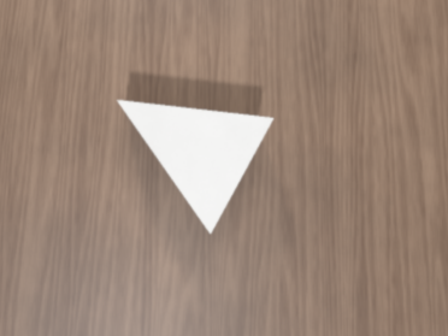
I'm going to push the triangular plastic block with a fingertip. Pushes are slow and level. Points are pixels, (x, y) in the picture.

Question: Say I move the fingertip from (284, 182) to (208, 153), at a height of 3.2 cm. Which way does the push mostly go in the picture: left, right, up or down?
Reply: left

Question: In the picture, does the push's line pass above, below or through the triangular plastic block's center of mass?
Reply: Through it

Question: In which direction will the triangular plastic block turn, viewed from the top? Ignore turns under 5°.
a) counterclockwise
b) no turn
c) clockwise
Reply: b
